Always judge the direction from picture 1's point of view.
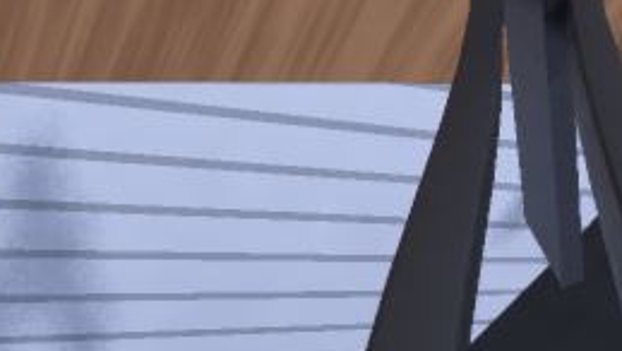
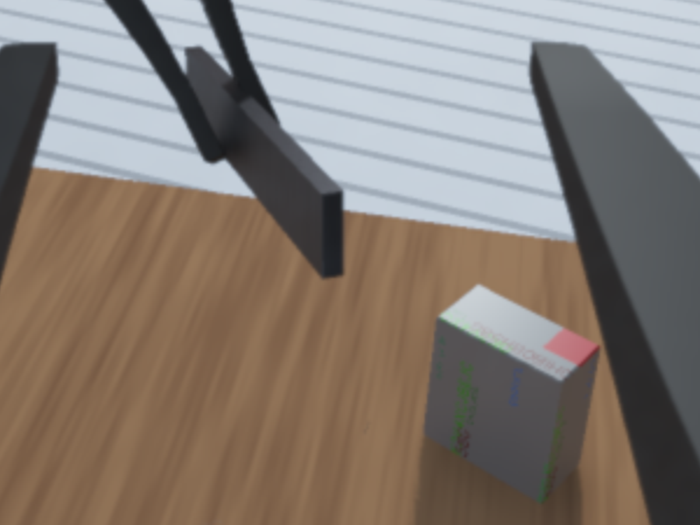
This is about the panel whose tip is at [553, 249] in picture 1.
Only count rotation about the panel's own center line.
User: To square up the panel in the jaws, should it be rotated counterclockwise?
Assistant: No
